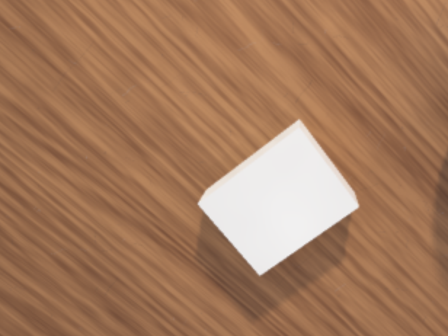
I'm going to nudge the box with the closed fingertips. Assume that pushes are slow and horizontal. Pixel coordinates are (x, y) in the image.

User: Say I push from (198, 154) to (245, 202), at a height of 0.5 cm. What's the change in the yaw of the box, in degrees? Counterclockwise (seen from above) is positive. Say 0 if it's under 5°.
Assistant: 25
